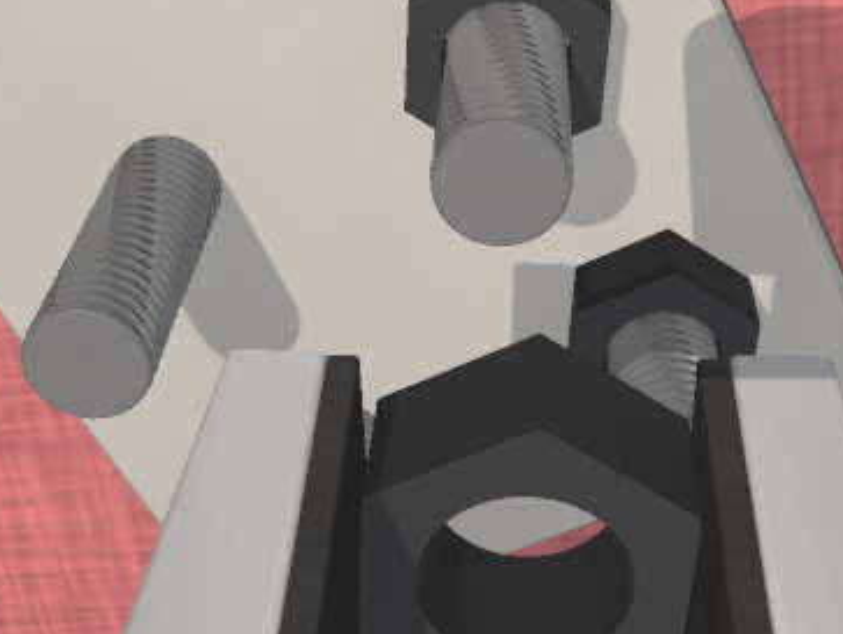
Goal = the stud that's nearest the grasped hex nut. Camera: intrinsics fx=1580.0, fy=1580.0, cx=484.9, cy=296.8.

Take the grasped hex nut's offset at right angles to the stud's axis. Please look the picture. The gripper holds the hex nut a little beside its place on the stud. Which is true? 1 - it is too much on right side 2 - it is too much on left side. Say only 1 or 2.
1
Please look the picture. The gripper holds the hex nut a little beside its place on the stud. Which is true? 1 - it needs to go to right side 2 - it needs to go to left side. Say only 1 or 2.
2
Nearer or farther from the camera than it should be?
farther
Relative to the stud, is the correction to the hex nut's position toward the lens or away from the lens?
Toward the lens
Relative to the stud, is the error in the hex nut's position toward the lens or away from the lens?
Away from the lens
